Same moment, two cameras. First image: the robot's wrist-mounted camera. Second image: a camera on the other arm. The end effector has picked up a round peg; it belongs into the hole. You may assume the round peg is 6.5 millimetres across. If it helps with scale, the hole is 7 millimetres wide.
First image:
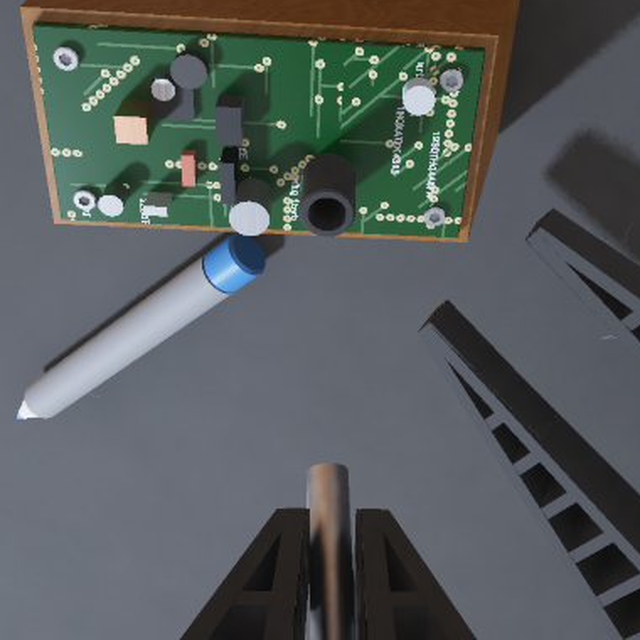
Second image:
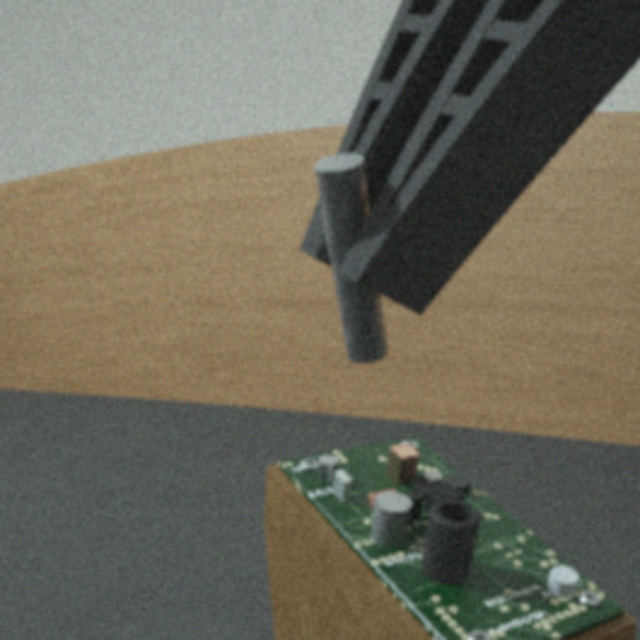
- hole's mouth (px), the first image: [327, 214]
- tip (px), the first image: [327, 471]
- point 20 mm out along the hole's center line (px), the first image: [323, 280]
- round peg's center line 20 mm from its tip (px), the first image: [332, 603]
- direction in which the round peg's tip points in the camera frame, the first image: [-0.07, -0.78, 0.62]
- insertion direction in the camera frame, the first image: [-0.02, -0.54, 0.84]
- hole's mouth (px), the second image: [456, 512]
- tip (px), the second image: [368, 351]
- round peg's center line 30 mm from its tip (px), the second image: [339, 169]
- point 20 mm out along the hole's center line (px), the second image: [473, 419]
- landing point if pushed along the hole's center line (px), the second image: [346, 546]
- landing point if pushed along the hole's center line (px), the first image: [332, 327]

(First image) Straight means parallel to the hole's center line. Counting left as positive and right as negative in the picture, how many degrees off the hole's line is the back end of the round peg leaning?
-4°

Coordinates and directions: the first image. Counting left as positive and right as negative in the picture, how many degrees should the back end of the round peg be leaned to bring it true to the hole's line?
4°

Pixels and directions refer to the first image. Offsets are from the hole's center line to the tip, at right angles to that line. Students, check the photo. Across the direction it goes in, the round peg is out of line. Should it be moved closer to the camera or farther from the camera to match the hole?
Closer

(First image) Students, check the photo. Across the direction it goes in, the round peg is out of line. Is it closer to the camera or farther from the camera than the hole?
Farther

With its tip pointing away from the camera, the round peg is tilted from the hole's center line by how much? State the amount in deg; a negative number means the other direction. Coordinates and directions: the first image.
-19

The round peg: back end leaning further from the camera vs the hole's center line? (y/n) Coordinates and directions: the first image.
yes
